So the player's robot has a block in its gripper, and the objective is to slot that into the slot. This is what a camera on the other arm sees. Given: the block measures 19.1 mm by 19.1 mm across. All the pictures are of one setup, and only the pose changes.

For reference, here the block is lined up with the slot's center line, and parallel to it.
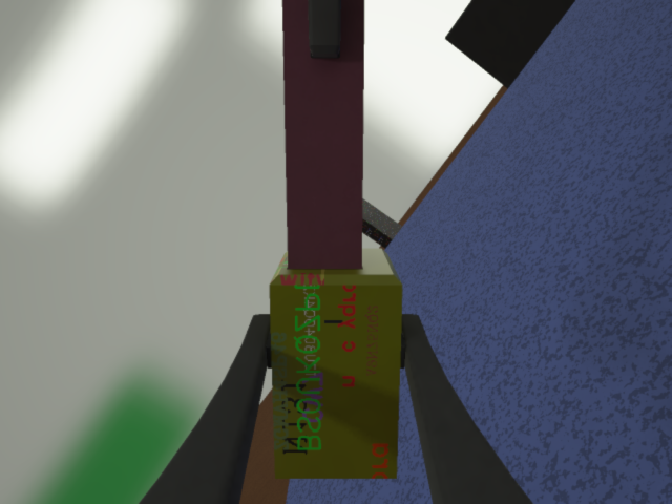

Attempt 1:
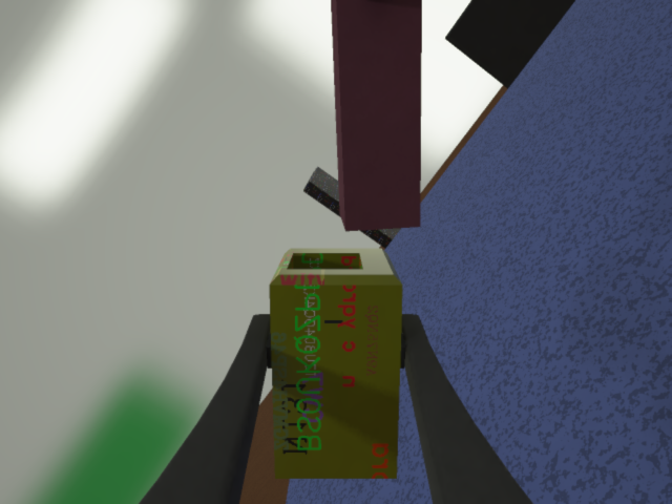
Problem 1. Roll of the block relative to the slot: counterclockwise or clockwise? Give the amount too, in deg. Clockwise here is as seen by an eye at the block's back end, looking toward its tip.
4 degrees counterclockwise
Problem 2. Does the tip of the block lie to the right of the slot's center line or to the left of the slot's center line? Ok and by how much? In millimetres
14.1 mm right
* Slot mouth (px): (325, 260)
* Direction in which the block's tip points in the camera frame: [0.04, 0.95, 0.30]

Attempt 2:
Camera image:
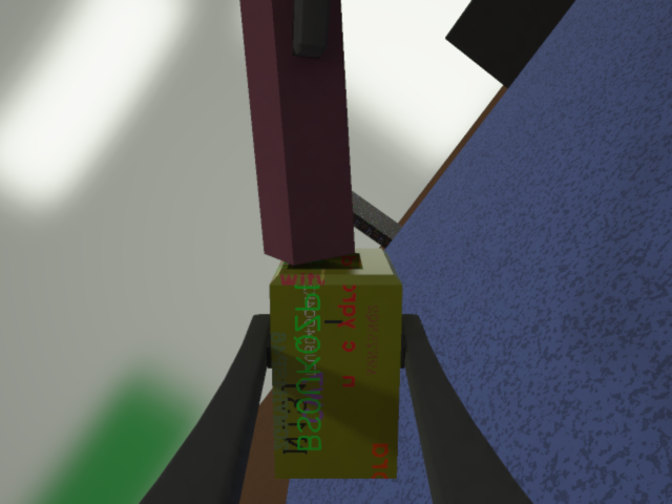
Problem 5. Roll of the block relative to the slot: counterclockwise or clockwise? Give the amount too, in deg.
32 degrees counterclockwise
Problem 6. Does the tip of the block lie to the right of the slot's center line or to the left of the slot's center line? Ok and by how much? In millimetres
4.8 mm left
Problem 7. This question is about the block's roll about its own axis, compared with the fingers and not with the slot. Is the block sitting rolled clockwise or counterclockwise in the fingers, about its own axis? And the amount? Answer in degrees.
13 degrees counterclockwise
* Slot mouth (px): (325, 260)
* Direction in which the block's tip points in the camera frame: [0.06, 0.97, 0.21]

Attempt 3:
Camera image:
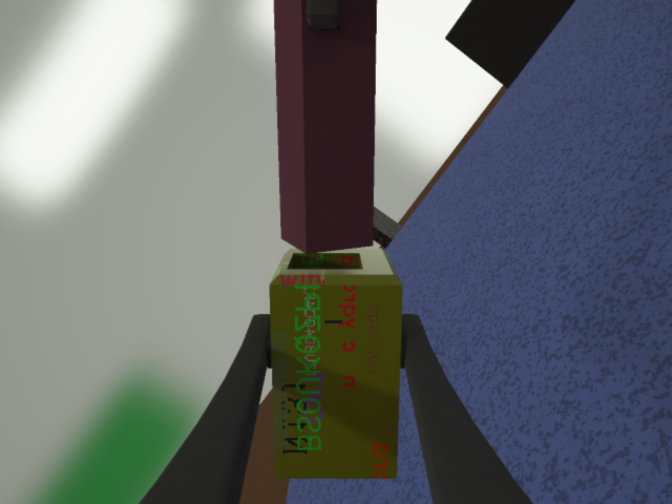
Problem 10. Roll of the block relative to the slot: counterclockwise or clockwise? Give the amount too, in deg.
25 degrees counterclockwise
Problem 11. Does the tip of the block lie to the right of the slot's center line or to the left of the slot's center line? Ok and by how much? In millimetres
0.0 mm
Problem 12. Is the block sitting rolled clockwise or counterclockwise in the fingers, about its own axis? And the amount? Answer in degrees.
25 degrees counterclockwise
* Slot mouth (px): (325, 260)
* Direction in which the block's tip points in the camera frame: [0.00, 0.97, 0.25]

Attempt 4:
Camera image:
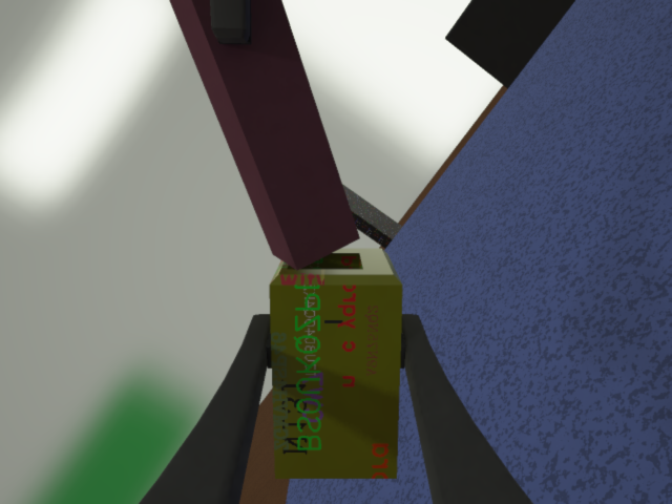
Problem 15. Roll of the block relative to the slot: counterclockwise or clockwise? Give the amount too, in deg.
26 degrees counterclockwise
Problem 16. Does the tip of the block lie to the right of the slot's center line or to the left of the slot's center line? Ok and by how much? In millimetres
3.0 mm left
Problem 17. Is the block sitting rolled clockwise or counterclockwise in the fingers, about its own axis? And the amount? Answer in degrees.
24 degrees counterclockwise
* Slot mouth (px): (325, 260)
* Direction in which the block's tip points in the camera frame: [0.31, 0.88, 0.36]

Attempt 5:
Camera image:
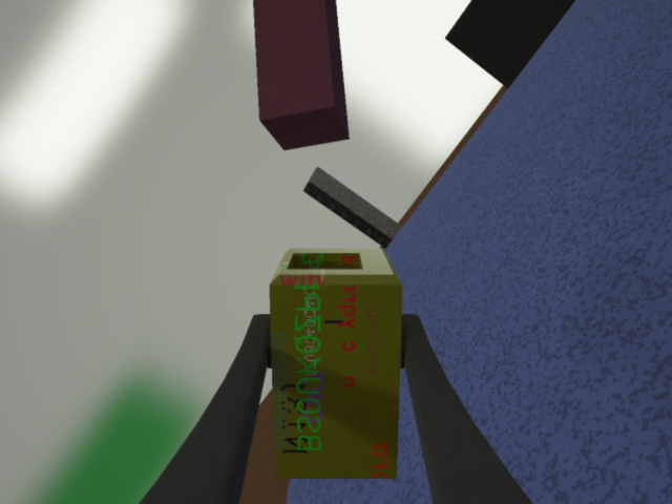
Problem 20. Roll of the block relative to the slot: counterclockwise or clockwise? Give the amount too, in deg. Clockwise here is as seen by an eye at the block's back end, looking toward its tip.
12 degrees clockwise
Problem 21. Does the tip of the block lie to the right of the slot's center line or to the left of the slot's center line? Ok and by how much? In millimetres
4.7 mm left
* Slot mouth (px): (325, 260)
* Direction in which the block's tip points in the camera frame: [0.08, 0.97, -0.21]

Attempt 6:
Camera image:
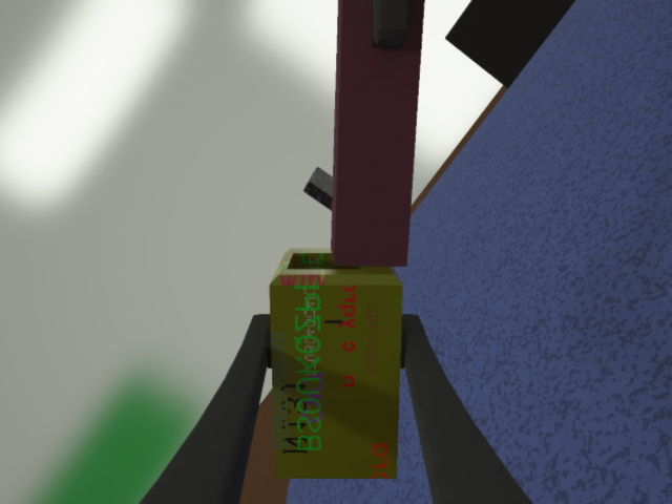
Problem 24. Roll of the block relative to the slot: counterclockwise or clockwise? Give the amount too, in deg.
3 degrees counterclockwise
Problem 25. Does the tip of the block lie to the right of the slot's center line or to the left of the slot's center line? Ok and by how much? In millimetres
11.3 mm right
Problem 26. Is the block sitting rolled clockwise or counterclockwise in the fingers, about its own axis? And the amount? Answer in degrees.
2 degrees clockwise
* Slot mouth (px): (325, 260)
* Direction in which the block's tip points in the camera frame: [-0.03, 0.97, 0.24]

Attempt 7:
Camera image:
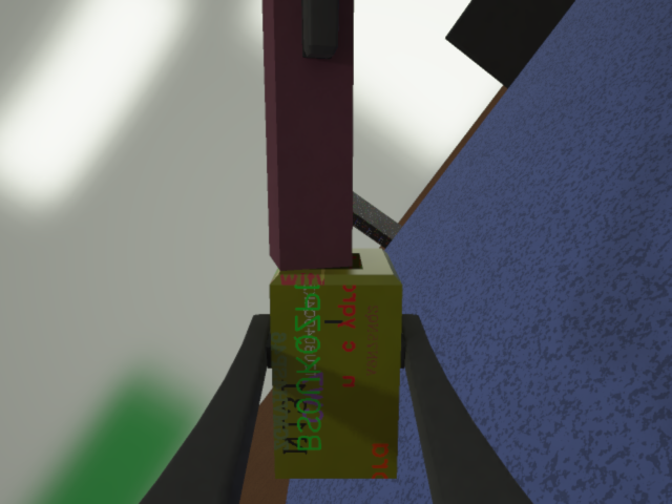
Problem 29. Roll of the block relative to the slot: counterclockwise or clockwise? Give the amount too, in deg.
16 degrees counterclockwise
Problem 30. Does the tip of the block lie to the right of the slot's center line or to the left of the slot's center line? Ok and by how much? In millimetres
4.7 mm left
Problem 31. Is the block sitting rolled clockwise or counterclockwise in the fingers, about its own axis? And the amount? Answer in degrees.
0 degrees
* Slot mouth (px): (325, 260)
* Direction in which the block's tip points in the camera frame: [0.00, 0.98, 0.21]
